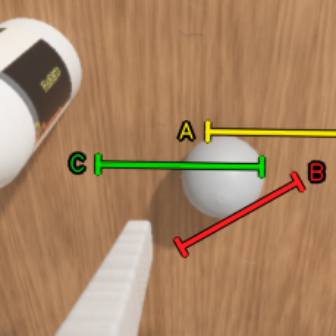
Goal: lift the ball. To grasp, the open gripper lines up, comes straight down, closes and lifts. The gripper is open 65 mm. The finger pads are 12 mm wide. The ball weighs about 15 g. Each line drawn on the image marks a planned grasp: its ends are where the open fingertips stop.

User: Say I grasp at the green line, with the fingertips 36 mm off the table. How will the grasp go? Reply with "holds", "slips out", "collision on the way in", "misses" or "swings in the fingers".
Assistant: misses
